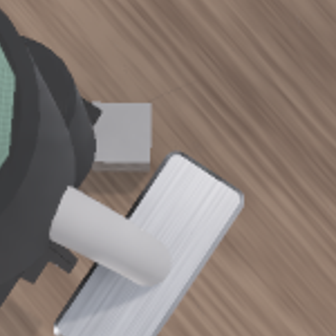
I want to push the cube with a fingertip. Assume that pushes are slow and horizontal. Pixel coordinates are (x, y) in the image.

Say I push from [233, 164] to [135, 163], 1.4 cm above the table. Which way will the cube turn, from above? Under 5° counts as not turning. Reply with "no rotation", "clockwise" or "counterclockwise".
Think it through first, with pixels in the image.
In the image, it goes mostly left.
The center of mass is at [121, 138].
The push's line passes below the center of mass.
Pushing left, below the center of mass, turns it clockwise.
Answer: clockwise
